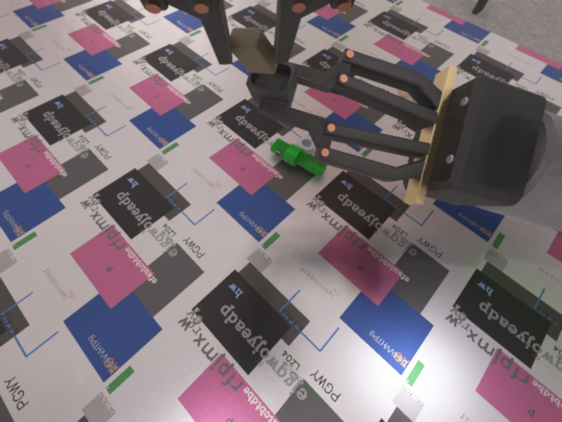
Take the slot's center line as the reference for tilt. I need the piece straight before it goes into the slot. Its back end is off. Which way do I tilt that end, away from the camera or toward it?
Toward the camera.
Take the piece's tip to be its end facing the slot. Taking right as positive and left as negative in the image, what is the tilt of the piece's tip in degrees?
16°
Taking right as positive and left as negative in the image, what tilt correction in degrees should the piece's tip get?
-16°
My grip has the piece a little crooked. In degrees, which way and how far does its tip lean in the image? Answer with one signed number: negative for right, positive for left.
-16°
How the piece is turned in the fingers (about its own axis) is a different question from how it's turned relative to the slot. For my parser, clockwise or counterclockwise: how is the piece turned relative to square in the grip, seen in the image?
clockwise
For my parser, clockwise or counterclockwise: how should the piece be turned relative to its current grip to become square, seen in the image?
counterclockwise
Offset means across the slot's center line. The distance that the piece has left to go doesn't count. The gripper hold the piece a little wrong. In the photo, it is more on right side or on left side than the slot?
Left side
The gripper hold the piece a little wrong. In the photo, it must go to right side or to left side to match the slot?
Right side
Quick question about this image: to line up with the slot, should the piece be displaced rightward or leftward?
It should be displaced rightward.
